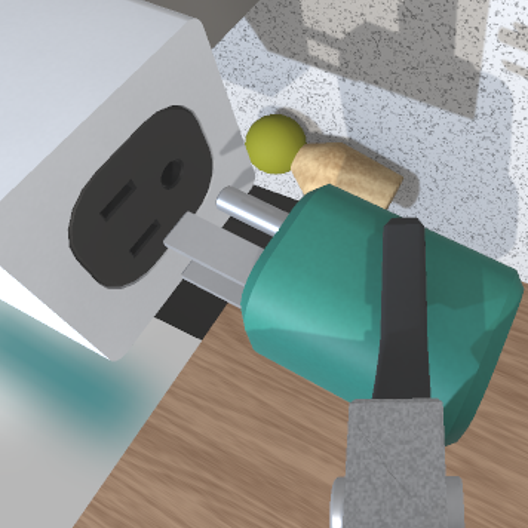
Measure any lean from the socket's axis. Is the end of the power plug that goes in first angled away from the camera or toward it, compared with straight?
toward

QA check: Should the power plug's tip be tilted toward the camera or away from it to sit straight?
The tip should be tilted 5° away from the camera.

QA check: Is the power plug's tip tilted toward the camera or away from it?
The tip is tilted 5° toward the camera.

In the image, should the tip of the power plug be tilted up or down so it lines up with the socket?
down

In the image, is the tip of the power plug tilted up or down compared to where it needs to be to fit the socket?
up
